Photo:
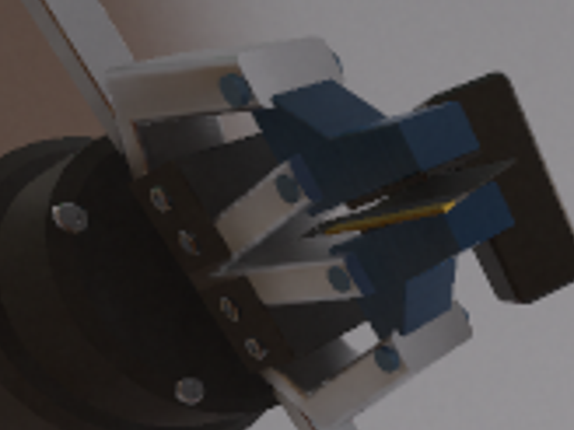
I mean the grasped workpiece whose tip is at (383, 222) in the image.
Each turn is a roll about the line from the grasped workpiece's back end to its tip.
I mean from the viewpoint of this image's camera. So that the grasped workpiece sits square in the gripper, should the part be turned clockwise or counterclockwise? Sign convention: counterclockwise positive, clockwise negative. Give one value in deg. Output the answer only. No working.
9

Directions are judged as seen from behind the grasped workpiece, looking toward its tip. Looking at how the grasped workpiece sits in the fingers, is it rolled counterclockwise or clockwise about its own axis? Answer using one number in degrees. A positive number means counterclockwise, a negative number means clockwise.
9

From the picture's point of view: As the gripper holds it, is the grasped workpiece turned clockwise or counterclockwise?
Clockwise

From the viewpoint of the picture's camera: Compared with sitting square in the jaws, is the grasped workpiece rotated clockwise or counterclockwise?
Clockwise
